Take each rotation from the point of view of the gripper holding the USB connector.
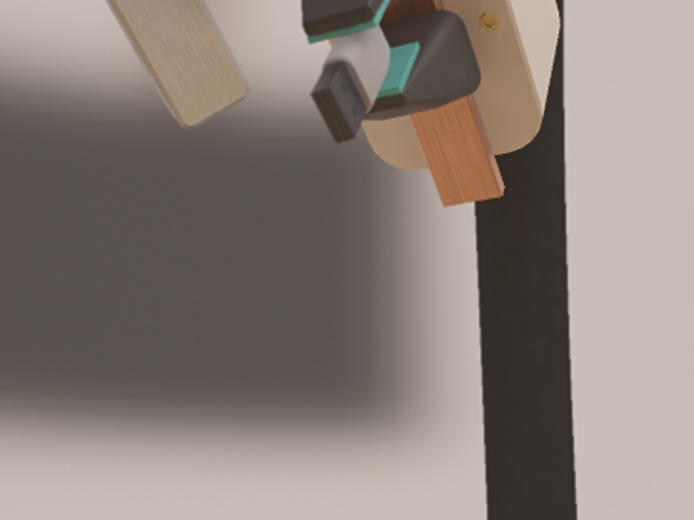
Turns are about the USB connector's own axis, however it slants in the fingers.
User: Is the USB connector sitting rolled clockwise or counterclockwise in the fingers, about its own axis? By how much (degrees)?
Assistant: clockwise, 5°
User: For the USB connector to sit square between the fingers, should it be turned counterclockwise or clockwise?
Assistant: counterclockwise
